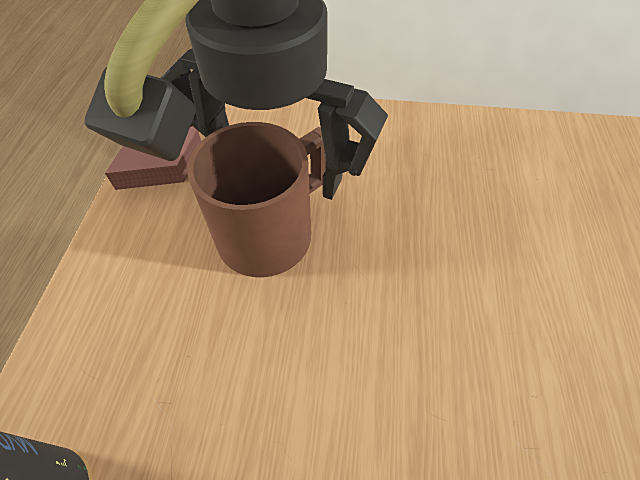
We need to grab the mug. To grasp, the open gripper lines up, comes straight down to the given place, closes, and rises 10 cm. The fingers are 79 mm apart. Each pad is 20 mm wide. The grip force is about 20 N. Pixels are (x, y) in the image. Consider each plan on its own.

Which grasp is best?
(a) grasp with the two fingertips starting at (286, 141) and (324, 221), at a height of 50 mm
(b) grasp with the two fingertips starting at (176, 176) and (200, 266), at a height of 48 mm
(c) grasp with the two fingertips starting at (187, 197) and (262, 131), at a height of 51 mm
(a)

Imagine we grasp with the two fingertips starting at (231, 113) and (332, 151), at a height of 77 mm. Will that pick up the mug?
No

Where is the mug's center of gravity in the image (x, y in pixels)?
(264, 203)

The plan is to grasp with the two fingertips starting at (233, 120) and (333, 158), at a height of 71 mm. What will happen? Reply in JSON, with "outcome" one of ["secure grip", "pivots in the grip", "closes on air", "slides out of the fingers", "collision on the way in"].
{"outcome": "slides out of the fingers"}

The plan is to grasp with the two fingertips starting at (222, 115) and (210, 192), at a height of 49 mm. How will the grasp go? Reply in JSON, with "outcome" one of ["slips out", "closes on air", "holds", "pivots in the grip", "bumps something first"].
{"outcome": "bumps something first"}

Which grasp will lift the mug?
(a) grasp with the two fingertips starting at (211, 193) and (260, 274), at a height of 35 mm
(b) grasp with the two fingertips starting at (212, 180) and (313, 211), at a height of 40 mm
(b)

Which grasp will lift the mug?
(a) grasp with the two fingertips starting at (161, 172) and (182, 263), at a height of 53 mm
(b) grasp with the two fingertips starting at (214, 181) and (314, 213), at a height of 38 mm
(b)

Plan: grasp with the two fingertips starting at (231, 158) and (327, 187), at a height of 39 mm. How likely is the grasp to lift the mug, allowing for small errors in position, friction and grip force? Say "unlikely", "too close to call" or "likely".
likely
